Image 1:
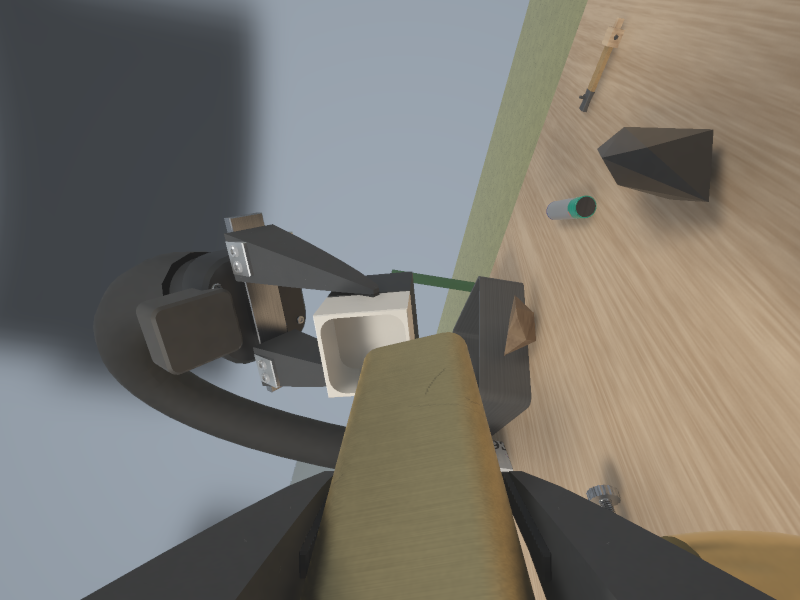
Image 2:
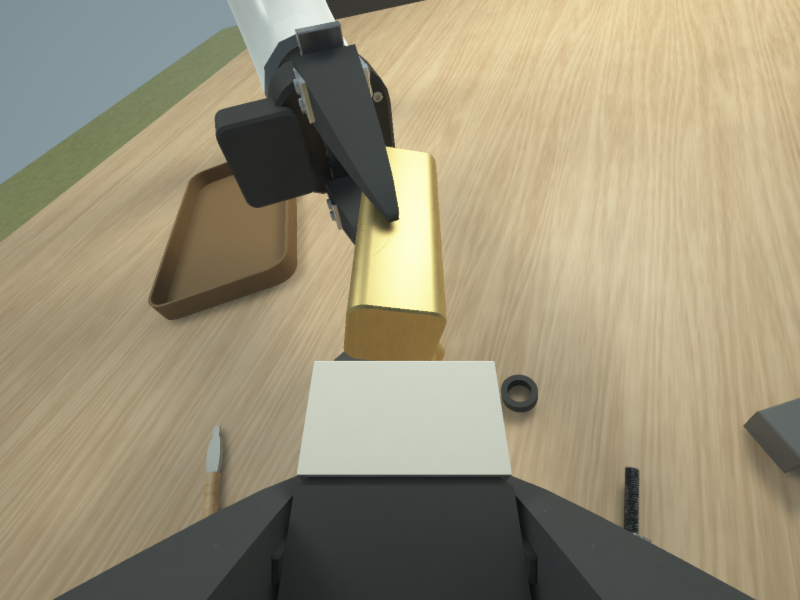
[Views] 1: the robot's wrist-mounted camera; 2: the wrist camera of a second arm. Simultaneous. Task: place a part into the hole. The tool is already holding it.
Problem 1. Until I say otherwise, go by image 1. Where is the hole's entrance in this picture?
[365, 355]

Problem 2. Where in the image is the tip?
[422, 384]

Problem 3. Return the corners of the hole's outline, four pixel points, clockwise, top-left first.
[317, 319], [403, 313], [411, 389], [331, 394]

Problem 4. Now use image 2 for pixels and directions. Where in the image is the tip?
[392, 339]

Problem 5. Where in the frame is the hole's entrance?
[404, 397]

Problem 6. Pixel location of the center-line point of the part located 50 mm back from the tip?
[396, 235]

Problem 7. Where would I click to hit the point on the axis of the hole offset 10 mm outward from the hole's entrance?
[404, 359]

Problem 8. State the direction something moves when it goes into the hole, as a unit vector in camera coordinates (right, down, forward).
[0.00, 0.80, -0.60]

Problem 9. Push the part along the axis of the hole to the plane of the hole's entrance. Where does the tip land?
[390, 430]

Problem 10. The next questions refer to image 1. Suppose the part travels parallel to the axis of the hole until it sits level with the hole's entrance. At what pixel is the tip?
[423, 342]

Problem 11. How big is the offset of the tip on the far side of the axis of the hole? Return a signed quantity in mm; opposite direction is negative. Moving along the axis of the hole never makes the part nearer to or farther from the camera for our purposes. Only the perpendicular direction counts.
-9.7

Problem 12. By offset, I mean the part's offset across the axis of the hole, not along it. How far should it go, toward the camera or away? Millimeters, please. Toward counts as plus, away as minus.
-9.7 mm

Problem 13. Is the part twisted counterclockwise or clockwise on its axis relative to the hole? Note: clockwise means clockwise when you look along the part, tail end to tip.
Counterclockwise

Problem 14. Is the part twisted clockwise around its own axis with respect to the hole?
No

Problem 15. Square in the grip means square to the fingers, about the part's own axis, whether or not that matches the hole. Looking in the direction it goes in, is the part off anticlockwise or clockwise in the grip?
anticlockwise

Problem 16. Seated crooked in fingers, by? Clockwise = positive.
-13°

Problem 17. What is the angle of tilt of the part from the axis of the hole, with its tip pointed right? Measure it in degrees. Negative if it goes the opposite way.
-1
